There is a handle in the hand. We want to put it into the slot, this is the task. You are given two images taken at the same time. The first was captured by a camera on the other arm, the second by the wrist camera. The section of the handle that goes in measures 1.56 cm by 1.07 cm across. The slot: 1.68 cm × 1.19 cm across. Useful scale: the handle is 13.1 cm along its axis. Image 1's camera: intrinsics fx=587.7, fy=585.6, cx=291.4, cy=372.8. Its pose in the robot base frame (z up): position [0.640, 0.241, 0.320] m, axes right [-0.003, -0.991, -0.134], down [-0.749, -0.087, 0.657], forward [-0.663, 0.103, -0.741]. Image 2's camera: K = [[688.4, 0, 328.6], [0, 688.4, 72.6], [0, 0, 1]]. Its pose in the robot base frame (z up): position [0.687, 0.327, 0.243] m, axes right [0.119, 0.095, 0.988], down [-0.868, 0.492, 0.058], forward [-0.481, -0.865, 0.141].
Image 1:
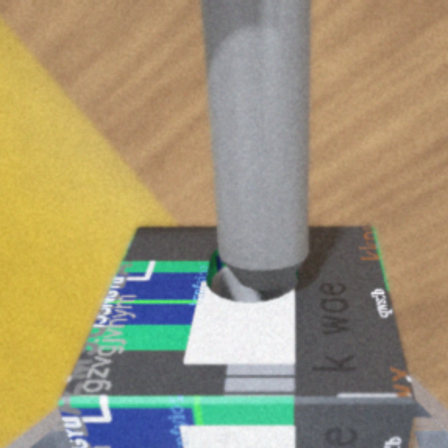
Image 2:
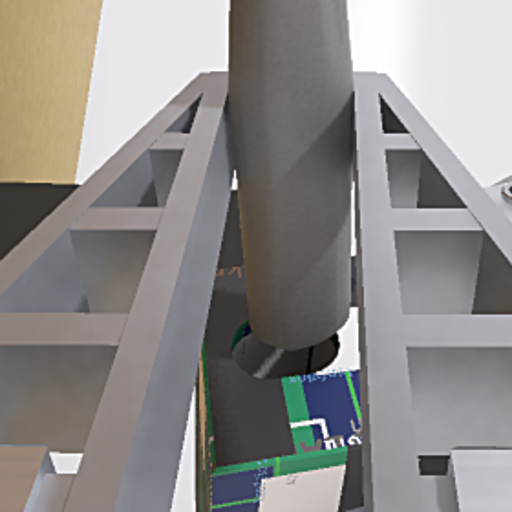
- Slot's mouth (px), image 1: (253, 268)
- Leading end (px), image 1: (263, 273)
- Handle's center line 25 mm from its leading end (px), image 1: (256, 50)
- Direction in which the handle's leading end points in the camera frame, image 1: [0.00, 0.83, 0.56]
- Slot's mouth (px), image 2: (286, 343)
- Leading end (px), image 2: (300, 330)
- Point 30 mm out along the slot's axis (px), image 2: (300, 189)
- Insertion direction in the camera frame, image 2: [-0.10, 0.87, 0.48]
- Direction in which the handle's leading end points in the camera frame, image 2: [0.00, 0.86, 0.51]
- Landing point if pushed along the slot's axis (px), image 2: (300, 333)
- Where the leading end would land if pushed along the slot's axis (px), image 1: (264, 278)
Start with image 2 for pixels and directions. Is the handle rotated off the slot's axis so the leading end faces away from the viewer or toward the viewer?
Away
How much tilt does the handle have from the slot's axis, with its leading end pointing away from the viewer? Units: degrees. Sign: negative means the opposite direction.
2
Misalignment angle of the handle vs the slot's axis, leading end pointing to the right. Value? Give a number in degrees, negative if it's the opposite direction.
6
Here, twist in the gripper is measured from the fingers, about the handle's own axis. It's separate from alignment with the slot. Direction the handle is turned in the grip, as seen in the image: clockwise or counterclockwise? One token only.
counterclockwise
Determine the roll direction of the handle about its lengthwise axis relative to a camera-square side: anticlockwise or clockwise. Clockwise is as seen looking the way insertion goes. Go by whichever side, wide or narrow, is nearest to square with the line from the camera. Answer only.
Anticlockwise
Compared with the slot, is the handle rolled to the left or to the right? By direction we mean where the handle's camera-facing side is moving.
Right
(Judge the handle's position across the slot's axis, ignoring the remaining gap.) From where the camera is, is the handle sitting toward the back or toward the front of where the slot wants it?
back
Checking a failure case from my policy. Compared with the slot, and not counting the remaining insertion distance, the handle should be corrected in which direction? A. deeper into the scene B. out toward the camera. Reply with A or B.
B
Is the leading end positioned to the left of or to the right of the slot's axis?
Right
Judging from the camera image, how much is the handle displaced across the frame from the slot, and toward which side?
2.1 mm toward the right
